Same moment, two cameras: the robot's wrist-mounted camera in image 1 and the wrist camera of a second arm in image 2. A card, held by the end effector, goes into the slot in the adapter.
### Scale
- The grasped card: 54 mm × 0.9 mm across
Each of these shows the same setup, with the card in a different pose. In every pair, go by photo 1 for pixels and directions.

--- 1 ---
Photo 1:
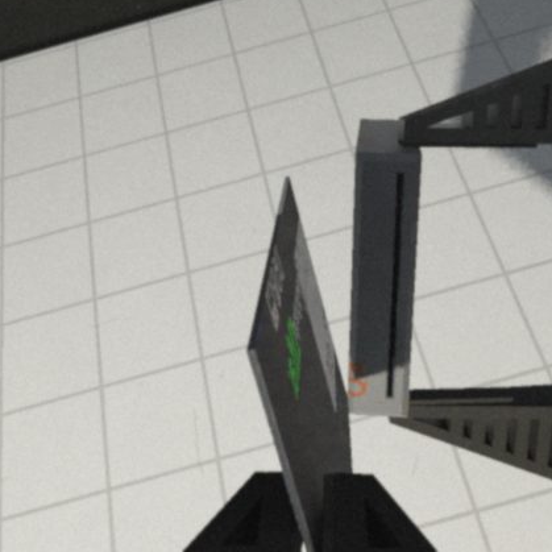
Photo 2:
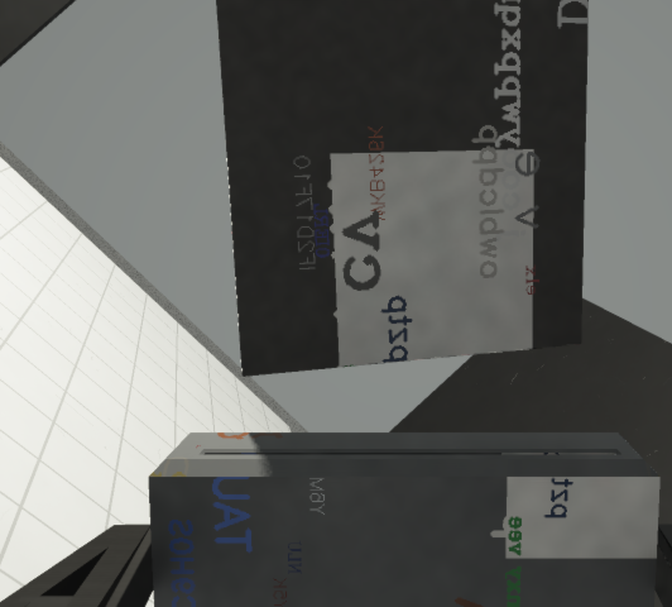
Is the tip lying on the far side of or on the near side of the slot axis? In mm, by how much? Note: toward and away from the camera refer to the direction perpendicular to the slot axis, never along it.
1.3 mm to the near side
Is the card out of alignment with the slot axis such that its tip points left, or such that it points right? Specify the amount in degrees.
4° left
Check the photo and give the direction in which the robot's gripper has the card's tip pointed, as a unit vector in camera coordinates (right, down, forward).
[0.02, -0.29, 0.96]
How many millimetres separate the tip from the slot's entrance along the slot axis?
8.9 mm

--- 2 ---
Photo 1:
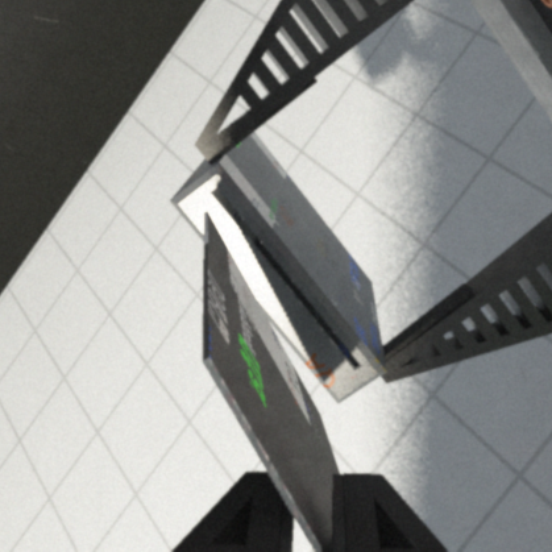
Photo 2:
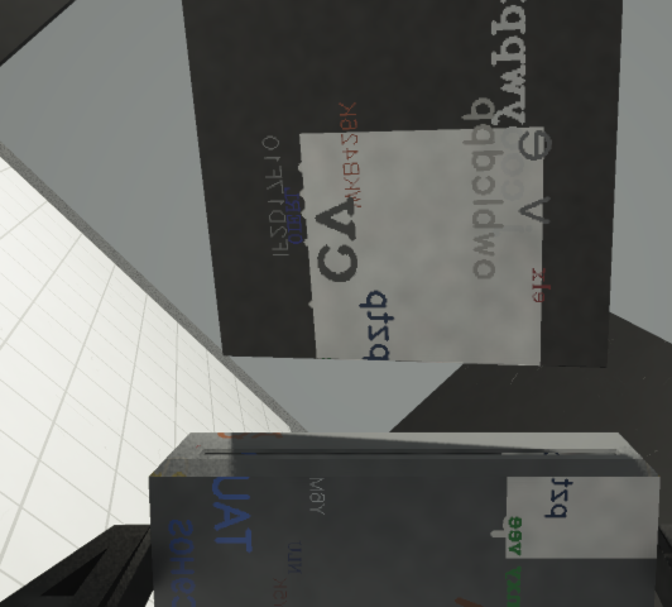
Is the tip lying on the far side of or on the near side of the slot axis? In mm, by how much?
5.1 mm to the far side
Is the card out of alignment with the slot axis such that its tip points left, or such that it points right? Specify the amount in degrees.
8° left
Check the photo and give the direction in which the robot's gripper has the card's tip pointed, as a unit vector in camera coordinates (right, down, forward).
[-0.13, -0.21, 0.97]
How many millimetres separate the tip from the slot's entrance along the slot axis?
10.9 mm

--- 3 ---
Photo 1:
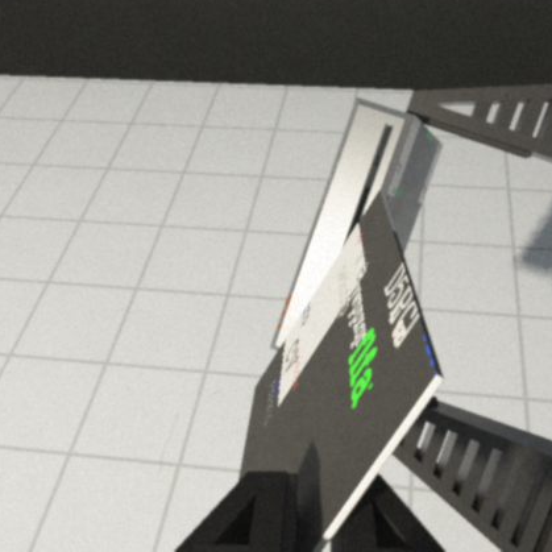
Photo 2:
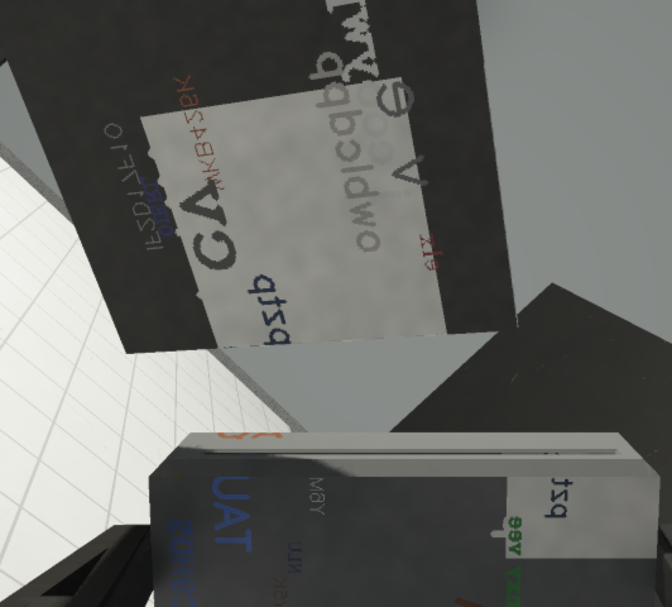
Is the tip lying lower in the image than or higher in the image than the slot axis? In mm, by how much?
12.4 mm lower
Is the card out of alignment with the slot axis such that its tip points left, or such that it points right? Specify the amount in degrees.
14° left
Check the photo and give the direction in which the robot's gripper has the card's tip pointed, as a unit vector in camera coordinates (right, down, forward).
[0.02, -0.29, 0.96]
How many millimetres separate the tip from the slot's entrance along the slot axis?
14.7 mm
